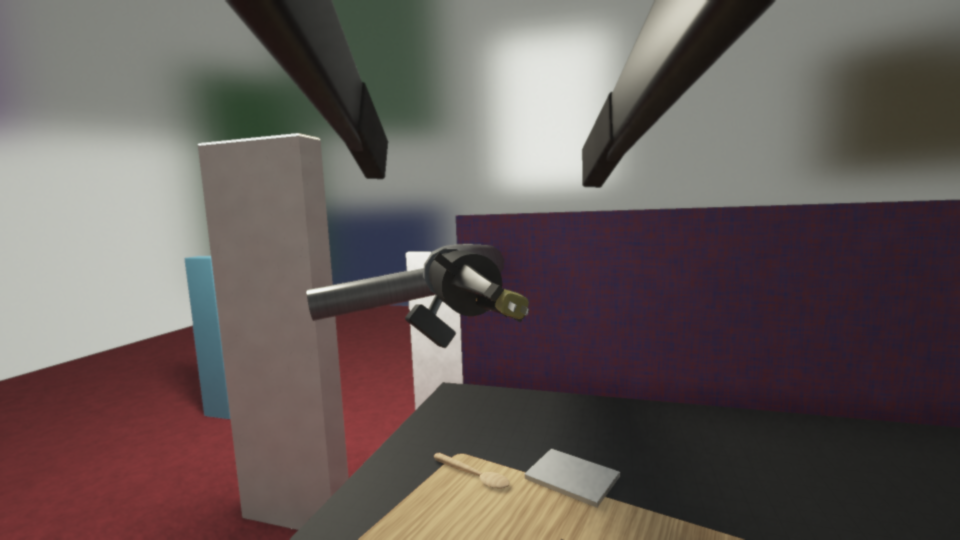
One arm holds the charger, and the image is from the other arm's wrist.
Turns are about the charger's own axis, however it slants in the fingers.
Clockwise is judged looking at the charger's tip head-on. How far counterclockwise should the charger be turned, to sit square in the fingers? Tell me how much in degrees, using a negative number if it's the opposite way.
-21
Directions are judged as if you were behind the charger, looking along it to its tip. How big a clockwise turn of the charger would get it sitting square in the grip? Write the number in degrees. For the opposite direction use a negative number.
-21
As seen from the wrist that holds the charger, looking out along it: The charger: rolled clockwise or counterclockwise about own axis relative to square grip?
Clockwise
